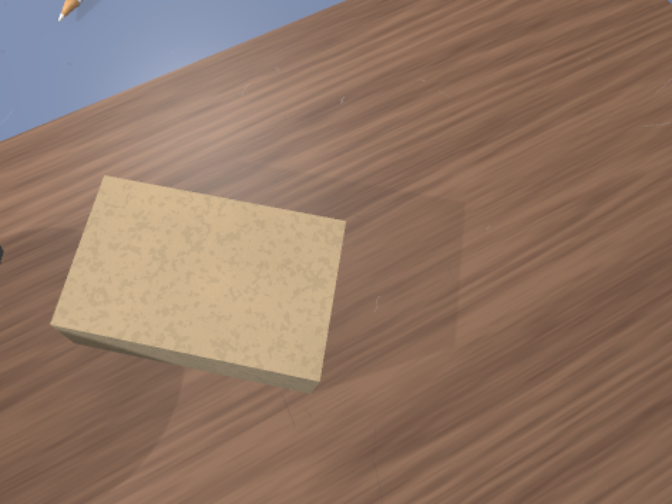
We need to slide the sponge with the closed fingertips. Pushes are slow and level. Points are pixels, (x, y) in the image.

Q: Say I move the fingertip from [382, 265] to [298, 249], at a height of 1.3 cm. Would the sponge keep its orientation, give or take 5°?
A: No.
